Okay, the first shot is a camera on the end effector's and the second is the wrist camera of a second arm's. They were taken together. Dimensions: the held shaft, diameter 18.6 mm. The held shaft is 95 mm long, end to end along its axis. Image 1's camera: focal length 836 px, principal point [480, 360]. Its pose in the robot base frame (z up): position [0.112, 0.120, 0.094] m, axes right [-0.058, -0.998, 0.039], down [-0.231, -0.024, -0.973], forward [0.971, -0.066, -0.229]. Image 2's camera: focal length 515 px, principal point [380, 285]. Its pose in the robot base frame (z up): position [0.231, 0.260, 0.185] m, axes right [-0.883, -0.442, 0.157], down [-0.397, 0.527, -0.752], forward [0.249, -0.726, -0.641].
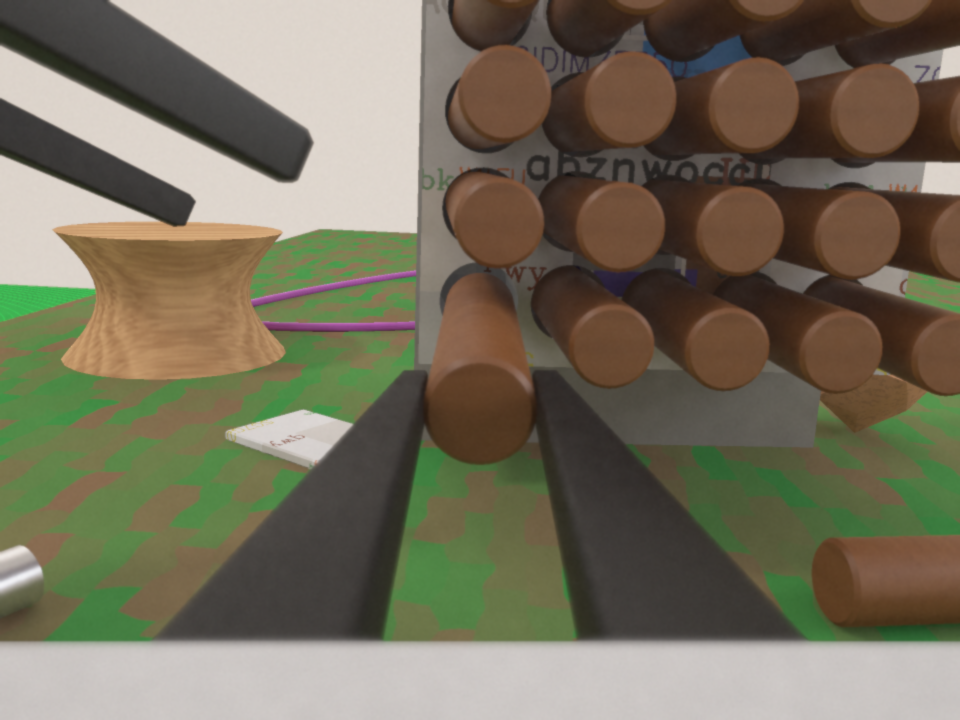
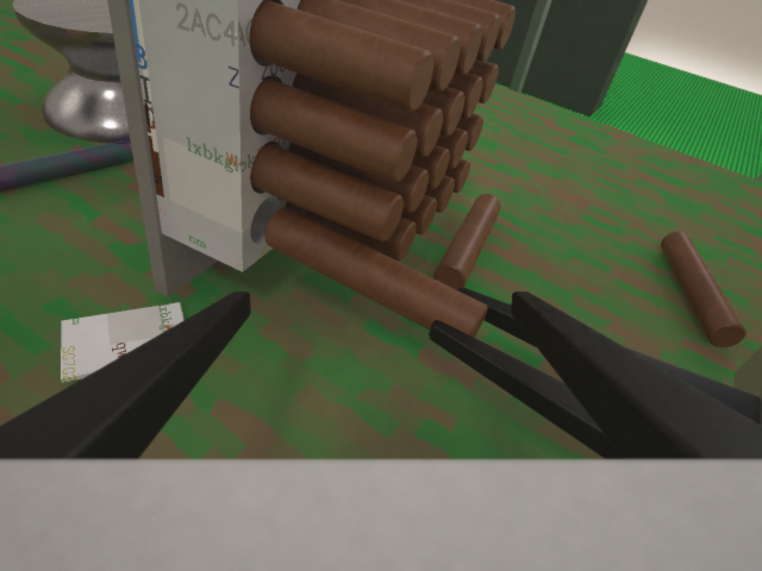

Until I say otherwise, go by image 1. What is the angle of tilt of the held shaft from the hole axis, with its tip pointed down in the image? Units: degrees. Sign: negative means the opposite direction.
-0.7
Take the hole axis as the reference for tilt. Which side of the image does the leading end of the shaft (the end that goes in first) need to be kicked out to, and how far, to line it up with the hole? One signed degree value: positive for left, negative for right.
3.3°
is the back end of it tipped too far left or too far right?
left
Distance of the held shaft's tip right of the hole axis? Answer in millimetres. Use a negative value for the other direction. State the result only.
0
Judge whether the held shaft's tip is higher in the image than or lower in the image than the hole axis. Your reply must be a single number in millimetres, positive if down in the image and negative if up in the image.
0
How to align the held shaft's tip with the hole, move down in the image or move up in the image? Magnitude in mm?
0 mm
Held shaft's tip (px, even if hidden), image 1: [479, 306]
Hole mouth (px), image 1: [478, 301]
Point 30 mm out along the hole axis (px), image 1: [485, 321]
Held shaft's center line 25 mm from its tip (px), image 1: [479, 325]
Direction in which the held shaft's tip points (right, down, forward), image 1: [0.00, -0.24, 0.97]
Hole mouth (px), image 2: [266, 220]
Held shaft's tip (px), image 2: [277, 226]
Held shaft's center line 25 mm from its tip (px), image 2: [325, 250]
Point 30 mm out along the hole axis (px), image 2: [325, 246]
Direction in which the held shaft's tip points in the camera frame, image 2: [-0.85, -0.44, 0.28]
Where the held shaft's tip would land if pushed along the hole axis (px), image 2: [266, 221]
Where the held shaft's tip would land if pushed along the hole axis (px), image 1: [478, 302]
